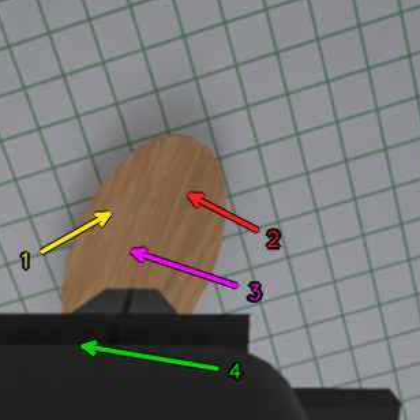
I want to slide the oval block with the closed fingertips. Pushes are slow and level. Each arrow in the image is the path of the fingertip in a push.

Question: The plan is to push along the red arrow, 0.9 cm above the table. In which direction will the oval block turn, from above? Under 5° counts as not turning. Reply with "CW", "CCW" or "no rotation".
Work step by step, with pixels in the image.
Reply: The push goes from (257, 230) to (190, 195).
In the image, it goes mostly left.
The center of mass is at (142, 254).
The push's line passes above the center of mass.
Pushing left, above the center of mass, turns it counterclockwise.
Answer: CCW
